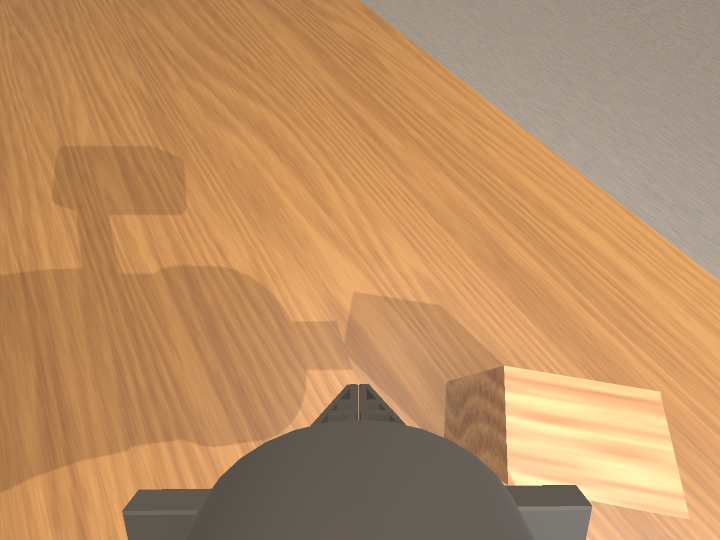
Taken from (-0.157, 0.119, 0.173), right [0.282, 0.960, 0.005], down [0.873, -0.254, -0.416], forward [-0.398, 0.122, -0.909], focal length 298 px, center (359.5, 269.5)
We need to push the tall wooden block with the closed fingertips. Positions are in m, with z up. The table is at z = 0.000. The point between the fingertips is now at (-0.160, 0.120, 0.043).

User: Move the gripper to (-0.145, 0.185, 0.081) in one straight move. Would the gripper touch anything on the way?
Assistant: Yes
